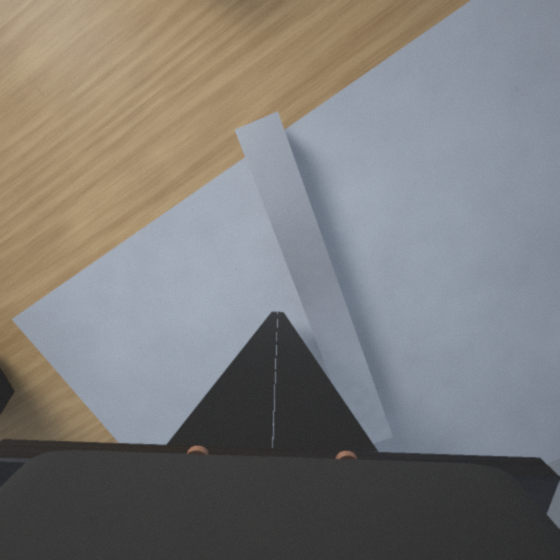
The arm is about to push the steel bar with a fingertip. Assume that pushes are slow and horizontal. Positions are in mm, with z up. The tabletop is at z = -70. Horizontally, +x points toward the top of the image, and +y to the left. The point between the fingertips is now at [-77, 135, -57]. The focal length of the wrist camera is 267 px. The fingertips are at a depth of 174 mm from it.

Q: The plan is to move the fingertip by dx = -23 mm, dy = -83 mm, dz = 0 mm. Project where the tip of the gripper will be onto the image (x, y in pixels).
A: [401, 348]

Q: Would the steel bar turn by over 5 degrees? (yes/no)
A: yes

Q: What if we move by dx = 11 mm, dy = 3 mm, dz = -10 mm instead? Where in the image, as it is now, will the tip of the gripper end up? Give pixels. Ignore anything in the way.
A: [273, 294]
